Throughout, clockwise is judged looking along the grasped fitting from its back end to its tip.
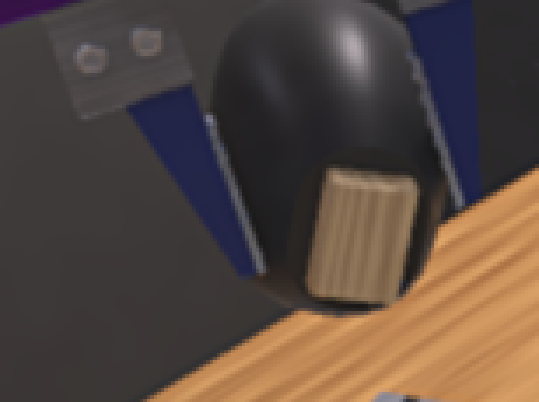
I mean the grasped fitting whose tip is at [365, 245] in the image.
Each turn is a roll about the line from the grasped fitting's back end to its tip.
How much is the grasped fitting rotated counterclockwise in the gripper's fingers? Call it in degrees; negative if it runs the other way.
27
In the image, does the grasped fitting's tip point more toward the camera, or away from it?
toward
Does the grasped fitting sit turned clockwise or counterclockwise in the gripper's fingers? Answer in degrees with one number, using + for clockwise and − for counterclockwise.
-27
